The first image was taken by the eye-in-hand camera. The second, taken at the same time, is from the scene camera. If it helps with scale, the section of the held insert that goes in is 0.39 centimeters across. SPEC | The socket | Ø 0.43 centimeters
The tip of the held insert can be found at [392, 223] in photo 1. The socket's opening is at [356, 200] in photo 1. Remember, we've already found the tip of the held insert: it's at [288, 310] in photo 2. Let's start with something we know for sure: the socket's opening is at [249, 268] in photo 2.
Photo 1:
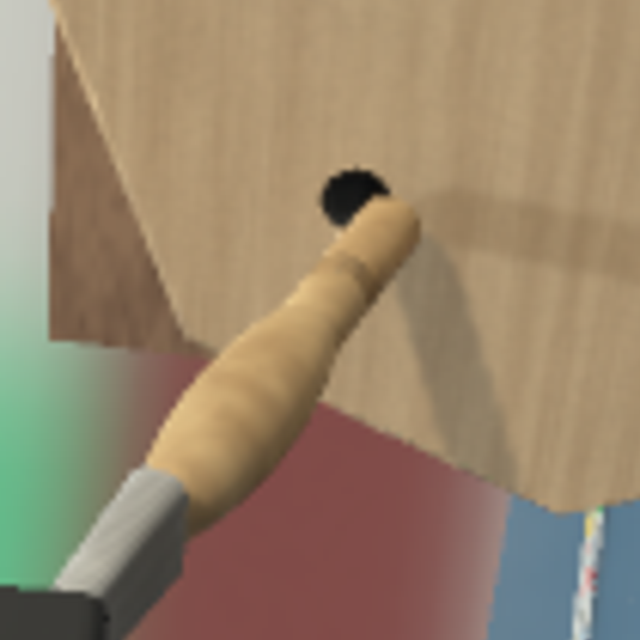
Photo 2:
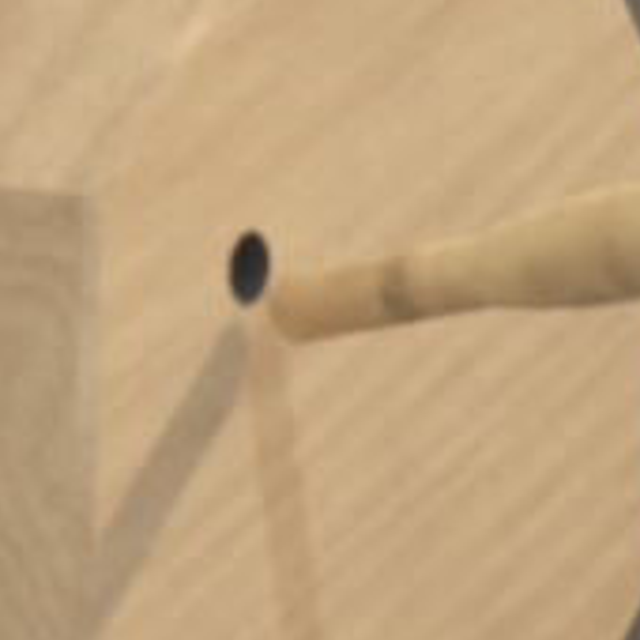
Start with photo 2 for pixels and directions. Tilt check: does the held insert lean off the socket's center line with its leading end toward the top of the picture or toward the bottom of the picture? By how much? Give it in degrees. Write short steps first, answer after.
Leading end at [288, 310]
20 mm back along its center line: [576, 253]
If it were straight, that would be at [603, 351]
The difference has a component of 92.9 px toward the top of the picture
At about 18.6 px/mm, that's 92.9 / 18.6 = 5.0 mm
Its rear end leans asin(5.0 / 20) = 14° that way, so its leading end points toward the bottom of the picture
Answer: 14° down
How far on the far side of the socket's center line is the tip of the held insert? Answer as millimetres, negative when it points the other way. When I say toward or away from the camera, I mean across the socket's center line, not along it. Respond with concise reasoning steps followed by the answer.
Photo 2: leading end at [288, 310], socket at [249, 268]
Photo 1: leading end at [392, 223], socket at [356, 200]
Let g be the gap along the axis, d the offset away from photo 2's camera, and s the offset downward in photo 2
s ≈ 2.1 mm
In photo 2 it looks 2.4 mm out along the axis: 0.84 g + 0.55 d = 2.4
In photo 1 it looks 1.0 mm out along the axis: 0.49 g - 0.76 d + 0.42 s = 1.0
Solving: g = 2.1 mm, d = 1.2 mm
Answer: 1.2
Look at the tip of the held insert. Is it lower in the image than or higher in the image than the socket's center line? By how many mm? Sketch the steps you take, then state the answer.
Leading end at [288, 310], socket at [249, 268]
Gap along the axis ≈ 2.1 mm
Pushed straight in, it lands at [256, 306]
Its miss has a component of 36.9 px toward the bottom of the picture
Scale that way ≈ 17.96 px/mm
Offset = 36.9 / 17.96 = 2.1 mm
Answer: 2.1 mm lower
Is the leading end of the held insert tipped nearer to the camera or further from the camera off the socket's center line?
further
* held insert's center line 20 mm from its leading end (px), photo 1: [263, 388]
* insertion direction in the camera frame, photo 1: [0.14, -0.56, 0.82]
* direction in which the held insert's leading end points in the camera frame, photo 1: [0.42, -0.49, 0.76]
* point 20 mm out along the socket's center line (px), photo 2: [564, 307]
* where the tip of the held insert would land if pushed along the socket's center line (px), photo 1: [394, 206]
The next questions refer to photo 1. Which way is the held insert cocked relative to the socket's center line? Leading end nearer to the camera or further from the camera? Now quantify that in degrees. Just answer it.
0°
